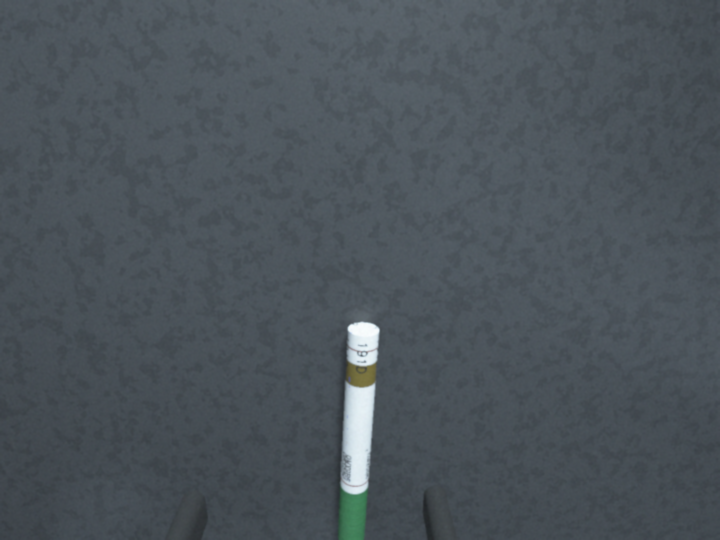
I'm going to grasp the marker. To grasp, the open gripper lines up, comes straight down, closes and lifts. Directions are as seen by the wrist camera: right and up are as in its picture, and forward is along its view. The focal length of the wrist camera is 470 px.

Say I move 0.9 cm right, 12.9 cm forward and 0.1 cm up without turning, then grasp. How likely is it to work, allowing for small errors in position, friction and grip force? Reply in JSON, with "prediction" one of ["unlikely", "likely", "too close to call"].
{"prediction": "too close to call"}

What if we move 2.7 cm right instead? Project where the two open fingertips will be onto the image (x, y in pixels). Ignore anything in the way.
[315, 504] and [528, 500]

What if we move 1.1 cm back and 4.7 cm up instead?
[193, 324] and [428, 320]

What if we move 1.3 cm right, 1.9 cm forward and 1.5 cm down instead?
[272, 522] and [457, 518]

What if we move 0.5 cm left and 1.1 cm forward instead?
[203, 484] and [399, 480]
